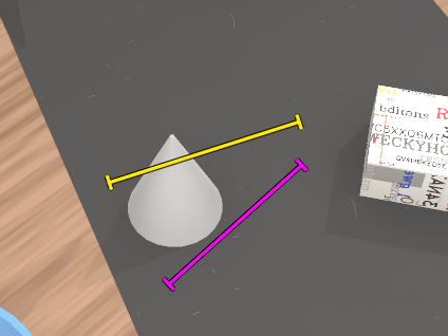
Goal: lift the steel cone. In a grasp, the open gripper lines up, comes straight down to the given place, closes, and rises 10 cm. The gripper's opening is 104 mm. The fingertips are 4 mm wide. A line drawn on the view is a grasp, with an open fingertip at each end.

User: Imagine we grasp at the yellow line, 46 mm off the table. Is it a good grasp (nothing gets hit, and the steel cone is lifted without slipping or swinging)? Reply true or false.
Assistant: false
